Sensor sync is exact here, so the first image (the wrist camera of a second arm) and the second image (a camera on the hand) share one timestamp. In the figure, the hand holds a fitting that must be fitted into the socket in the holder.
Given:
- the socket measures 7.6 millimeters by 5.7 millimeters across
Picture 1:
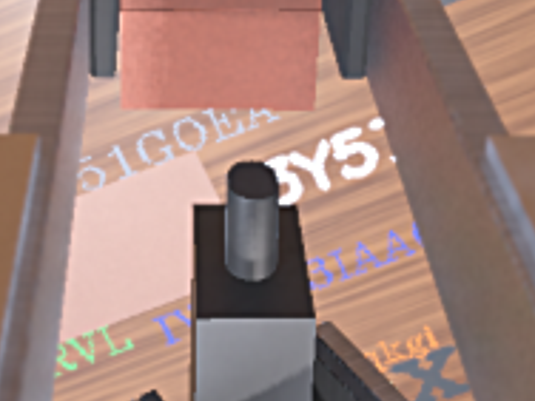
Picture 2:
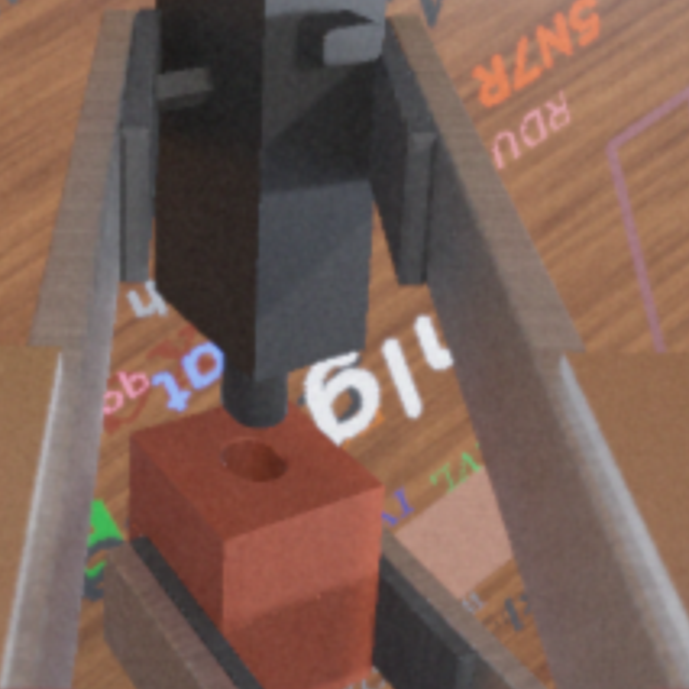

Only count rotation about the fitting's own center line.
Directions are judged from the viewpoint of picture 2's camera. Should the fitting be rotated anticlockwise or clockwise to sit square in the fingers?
Clockwise

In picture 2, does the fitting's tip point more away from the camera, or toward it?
Away
